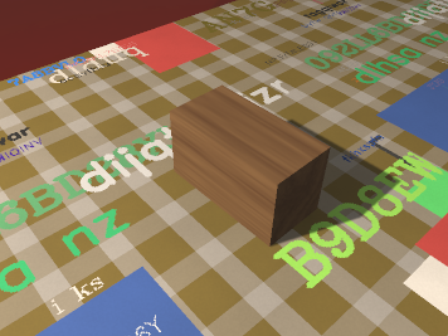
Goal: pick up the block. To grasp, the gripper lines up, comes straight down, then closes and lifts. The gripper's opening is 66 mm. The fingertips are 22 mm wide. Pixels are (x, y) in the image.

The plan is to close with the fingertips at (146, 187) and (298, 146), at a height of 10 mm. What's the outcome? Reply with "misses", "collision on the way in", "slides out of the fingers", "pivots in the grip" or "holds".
holds
